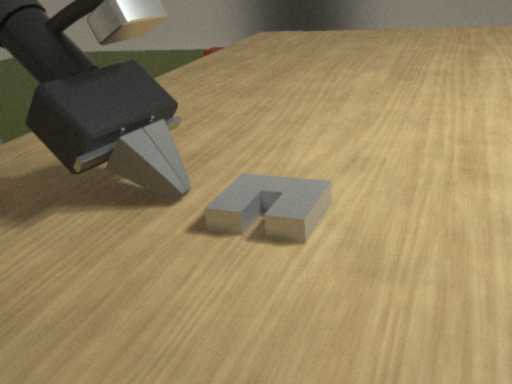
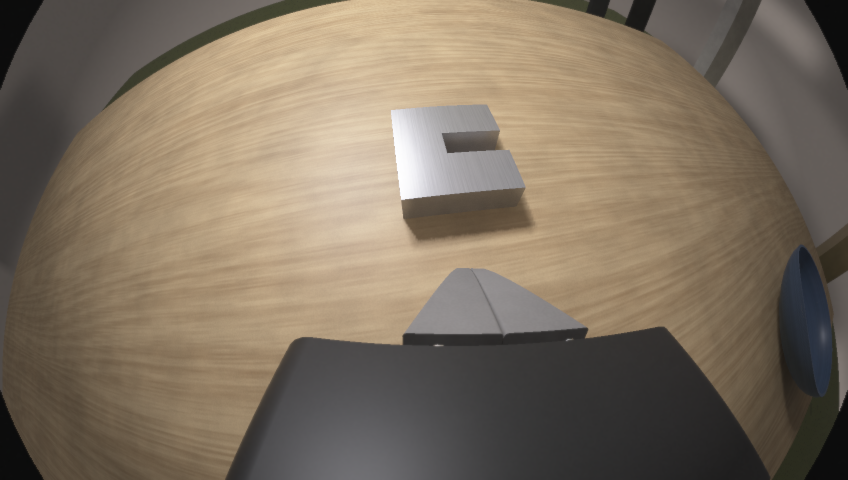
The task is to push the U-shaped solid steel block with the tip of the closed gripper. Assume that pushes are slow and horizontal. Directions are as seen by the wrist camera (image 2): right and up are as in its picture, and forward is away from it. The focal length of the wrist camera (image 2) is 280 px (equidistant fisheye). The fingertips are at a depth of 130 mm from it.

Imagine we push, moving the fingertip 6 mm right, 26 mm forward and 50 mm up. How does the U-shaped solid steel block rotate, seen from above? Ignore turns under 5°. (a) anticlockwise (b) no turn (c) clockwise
a

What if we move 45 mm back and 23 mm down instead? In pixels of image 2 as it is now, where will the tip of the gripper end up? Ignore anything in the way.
[487, 360]

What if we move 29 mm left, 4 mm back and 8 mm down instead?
[407, 296]
